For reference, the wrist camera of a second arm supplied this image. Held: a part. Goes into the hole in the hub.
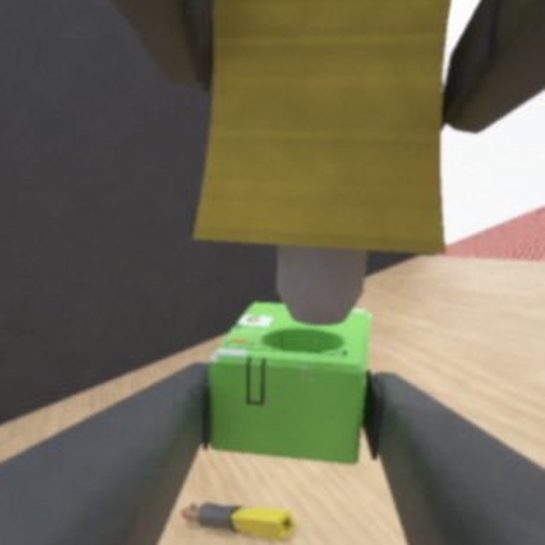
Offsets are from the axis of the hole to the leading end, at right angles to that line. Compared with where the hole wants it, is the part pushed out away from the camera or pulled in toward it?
Pulled in
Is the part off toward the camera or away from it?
toward
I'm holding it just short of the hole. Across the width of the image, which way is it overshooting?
To the right.
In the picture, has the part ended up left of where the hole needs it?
No
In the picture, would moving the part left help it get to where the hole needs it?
Yes
